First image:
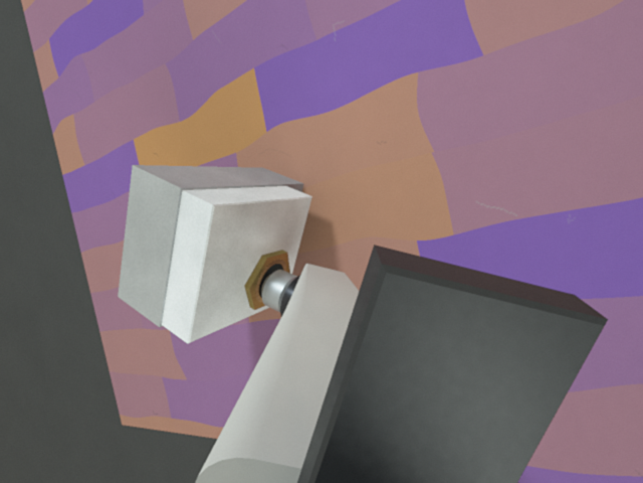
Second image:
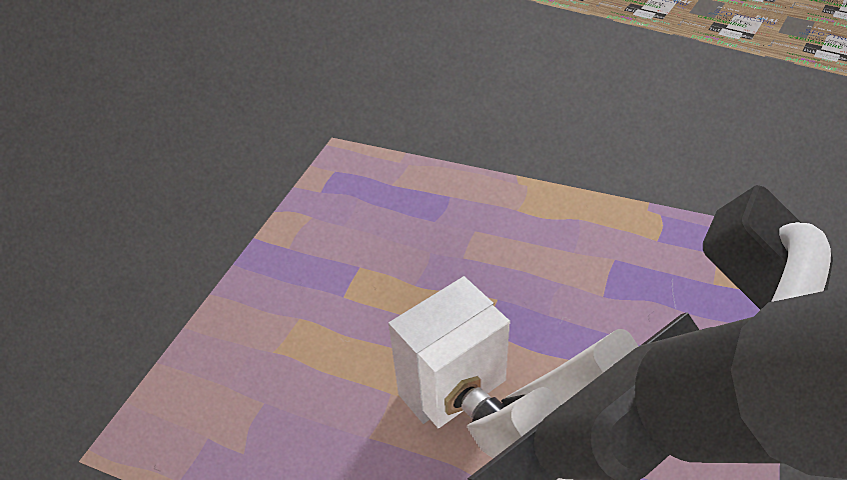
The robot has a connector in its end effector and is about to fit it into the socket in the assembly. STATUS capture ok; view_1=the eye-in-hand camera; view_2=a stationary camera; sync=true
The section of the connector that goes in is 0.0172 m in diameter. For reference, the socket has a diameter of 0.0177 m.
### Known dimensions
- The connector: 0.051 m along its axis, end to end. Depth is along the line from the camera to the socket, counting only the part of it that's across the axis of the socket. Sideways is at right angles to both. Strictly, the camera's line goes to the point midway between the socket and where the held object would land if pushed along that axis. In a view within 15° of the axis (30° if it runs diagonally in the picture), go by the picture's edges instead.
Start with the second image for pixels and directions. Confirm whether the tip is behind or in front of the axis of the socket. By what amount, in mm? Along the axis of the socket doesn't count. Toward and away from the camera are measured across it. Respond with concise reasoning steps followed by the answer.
The second image: tip at x=468, y=396, socket at x=464, y=397
The first image: tip at x=270, y=285, socket at x=271, y=280
Let g be the gap along the axis, d the offset away from the second image's camera, and s the offset to the right in the second image
s ≈ 2.5 mm
In the second image it looks 1.3 mm out along the axis: 0.91 g + 0.41 d = 1.3
In the first image it looks 2.1 mm across the axis (down is positive): -0.77 d - 0.64 s = 2.1
Solving: g = 3.6 mm, d = -4.8 mm
Answer: In front, 4.8 mm
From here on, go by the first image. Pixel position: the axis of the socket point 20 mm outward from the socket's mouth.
x=306, y=299
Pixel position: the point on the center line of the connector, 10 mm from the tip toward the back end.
x=288, y=294
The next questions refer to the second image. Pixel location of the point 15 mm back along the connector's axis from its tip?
x=486, y=412
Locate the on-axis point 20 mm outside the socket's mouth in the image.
x=485, y=419
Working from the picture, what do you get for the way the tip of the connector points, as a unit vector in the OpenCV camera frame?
[-0.65, -0.51, 0.56]
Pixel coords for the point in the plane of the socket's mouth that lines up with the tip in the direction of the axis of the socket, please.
x=465, y=392
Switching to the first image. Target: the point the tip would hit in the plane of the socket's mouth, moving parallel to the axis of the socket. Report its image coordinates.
x=264, y=282
